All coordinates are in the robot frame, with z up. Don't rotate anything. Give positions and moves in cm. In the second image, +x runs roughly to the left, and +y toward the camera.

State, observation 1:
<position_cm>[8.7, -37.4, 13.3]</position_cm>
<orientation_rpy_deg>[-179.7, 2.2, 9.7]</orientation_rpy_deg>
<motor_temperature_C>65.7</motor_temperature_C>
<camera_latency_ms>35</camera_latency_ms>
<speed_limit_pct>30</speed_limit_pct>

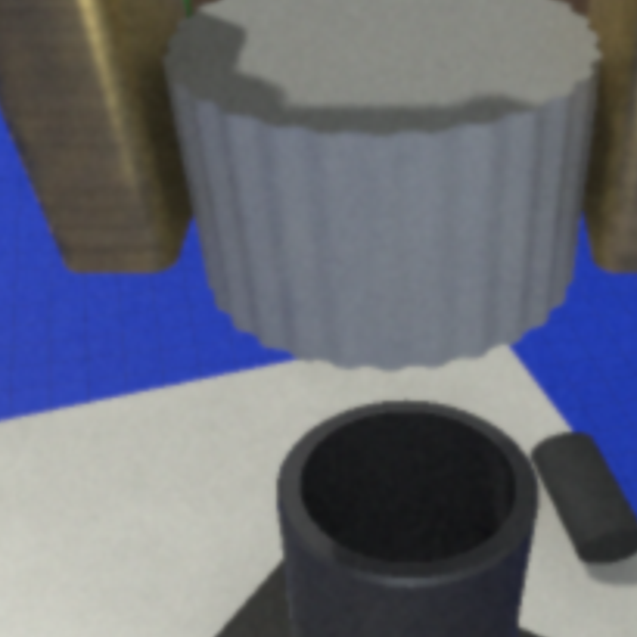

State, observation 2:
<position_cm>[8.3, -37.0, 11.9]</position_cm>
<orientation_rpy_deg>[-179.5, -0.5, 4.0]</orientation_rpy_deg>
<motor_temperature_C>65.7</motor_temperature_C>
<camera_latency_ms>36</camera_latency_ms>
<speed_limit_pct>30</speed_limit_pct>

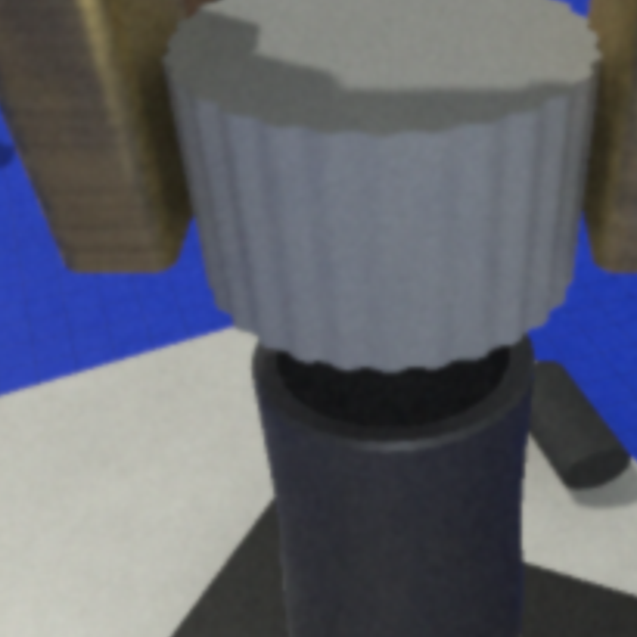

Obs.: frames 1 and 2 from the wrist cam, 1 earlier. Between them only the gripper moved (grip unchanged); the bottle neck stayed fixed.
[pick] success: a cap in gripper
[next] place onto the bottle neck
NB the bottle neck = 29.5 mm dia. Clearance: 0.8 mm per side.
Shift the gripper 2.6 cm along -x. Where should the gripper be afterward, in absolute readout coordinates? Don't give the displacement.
[5.7, -37.0, 11.9]
